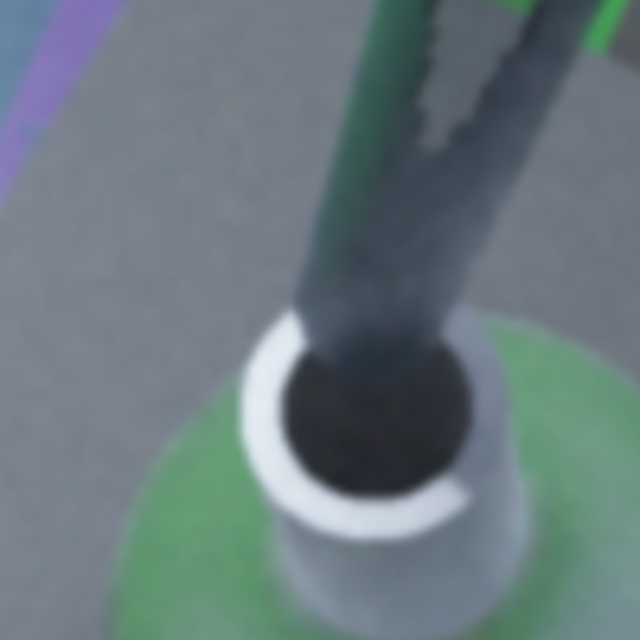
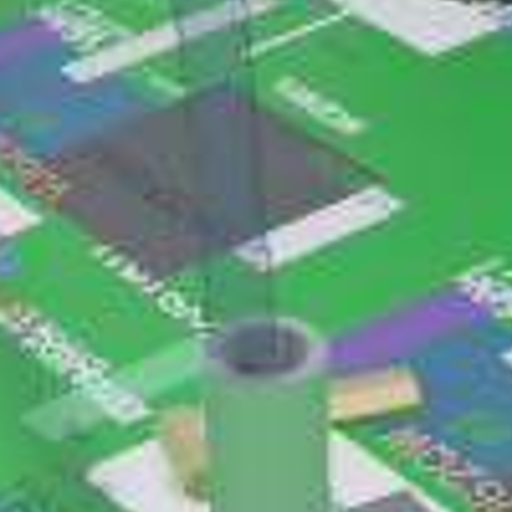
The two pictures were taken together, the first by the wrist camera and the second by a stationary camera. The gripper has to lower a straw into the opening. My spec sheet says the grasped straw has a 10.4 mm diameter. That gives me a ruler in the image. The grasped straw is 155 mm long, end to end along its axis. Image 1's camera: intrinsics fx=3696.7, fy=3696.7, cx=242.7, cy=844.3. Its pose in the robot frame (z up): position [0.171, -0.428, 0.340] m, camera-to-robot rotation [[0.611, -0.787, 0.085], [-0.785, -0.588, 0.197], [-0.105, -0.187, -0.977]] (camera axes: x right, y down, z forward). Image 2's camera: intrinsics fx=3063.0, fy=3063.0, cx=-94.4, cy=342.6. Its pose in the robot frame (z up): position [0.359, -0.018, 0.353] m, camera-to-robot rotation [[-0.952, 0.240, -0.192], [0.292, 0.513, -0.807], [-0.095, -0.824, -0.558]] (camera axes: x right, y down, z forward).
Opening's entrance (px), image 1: (376, 408)
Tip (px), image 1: (370, 305)
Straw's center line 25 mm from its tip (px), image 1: (400, 226)
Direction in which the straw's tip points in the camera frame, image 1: [-0.04, 0.05, 1.00]
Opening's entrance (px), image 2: (264, 350)
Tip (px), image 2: (243, 348)
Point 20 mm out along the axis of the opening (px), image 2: (260, 236)
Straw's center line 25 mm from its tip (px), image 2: (228, 188)
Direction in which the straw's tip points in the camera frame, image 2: [0.13, 0.91, 0.38]
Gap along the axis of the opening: 4.0 mm
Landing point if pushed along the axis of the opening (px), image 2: (244, 371)
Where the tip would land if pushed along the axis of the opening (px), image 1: (374, 325)
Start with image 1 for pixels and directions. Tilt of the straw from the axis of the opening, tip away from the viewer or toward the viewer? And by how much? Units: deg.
10 degrees away
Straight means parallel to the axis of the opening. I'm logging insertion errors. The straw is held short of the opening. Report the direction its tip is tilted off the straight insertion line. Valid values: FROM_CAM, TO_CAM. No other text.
FROM_CAM
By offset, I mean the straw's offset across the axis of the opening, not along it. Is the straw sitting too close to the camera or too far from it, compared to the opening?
Too far
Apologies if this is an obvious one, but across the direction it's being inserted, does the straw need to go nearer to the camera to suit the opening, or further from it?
nearer
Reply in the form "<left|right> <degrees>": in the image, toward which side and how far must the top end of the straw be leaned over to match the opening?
left 7
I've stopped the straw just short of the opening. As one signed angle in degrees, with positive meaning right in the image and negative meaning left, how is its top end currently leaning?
7°
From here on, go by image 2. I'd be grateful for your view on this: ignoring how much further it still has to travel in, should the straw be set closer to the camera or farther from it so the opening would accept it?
farther
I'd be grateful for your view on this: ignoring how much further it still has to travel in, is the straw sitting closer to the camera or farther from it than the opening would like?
closer
